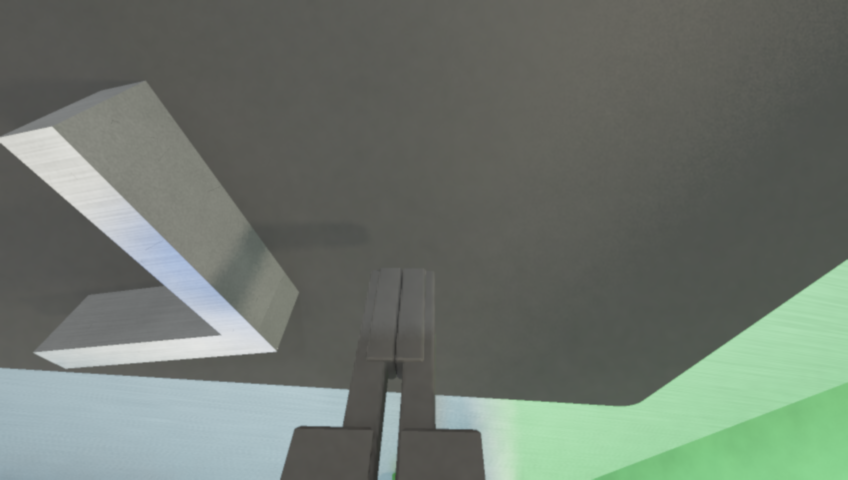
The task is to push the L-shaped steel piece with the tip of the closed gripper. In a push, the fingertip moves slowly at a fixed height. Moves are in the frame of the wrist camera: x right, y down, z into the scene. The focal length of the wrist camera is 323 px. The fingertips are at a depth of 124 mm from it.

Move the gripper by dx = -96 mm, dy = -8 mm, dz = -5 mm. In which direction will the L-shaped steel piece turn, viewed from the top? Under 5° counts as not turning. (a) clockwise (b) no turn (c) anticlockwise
c
